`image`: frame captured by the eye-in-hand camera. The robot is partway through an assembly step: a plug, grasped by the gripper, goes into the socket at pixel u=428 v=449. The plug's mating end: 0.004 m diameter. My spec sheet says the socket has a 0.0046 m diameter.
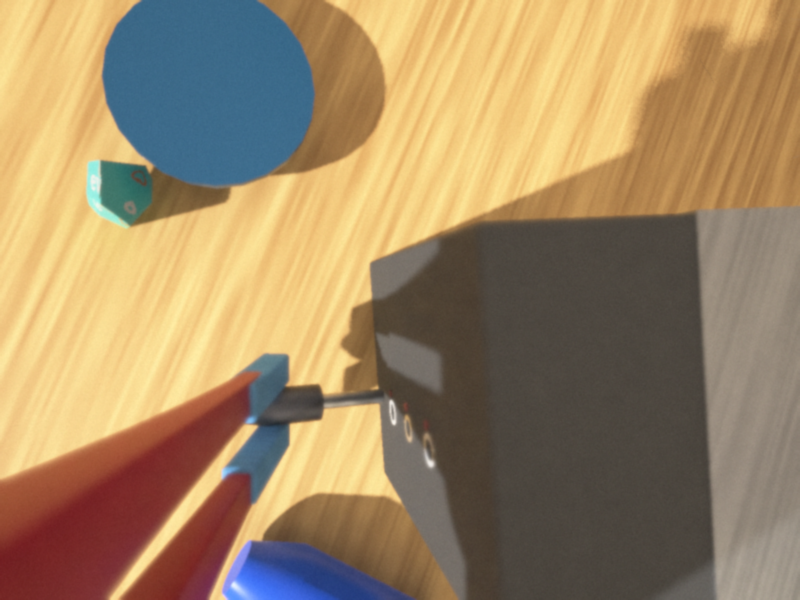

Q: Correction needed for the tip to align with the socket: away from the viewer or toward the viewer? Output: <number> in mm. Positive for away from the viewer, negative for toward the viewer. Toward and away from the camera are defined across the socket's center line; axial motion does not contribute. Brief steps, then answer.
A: Tip at (382, 395), socket at (428, 449)
Gap along the axis ≈ 1.9 mm
Pushed straight in, it lands at (389, 395)
Its miss has a component of 31.4 px away from the viewer
Scale that way ≈ 0.93 px/mm
Offset = 31.4 / 0.93 = 33.8 mm
Answer: -33.8
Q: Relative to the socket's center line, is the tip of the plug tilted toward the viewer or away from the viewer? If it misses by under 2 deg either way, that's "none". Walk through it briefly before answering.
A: If it were straight, the plug would be seen about 79° from end-on
It's seen about 66° from end-on
Its back end leans 79 - 66 = 13° toward the viewer, so its tip points away from the viewer
Answer: away
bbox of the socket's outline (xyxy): [425, 438, 432, 461]
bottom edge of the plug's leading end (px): (383, 401)
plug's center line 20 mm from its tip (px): (311, 402)
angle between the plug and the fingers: 63 deg
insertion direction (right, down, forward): [0.97, -0.07, 0.24]
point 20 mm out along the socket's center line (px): (330, 464)
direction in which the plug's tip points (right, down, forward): [0.90, 0.00, 0.44]
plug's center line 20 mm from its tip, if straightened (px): (308, 404)
